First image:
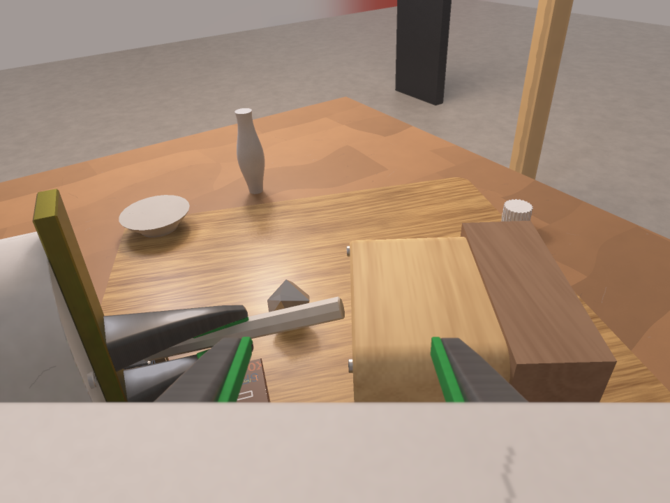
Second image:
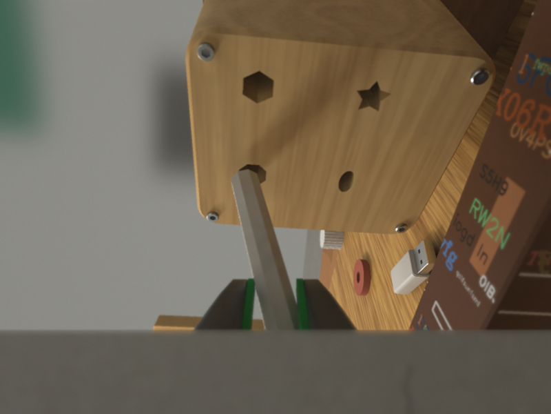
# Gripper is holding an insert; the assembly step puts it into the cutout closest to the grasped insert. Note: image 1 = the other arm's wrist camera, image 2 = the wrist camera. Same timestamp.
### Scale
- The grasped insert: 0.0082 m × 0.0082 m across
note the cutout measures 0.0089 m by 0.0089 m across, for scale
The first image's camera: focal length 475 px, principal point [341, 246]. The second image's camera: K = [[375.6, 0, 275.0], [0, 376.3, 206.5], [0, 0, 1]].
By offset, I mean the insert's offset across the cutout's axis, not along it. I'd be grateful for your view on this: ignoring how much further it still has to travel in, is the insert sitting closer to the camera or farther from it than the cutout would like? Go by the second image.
closer
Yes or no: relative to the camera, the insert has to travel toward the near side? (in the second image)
No
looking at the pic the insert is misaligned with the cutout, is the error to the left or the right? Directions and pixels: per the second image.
to the left
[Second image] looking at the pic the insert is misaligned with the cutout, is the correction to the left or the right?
to the right
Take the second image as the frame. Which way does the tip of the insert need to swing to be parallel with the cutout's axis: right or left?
right
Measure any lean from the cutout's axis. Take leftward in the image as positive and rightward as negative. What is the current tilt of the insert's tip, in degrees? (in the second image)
13°
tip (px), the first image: [342, 307]
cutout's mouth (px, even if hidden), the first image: [351, 309]
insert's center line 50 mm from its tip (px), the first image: [220, 334]
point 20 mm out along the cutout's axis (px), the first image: [300, 311]
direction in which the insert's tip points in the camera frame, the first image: [0.96, -0.23, -0.14]
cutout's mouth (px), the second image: [252, 175]
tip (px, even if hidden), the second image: [244, 179]
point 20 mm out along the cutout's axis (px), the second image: [249, 222]
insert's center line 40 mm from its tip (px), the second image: [273, 288]
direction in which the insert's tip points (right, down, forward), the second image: [-0.23, -0.71, 0.67]
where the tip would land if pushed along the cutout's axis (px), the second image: [244, 171]
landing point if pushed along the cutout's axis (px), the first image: [351, 307]
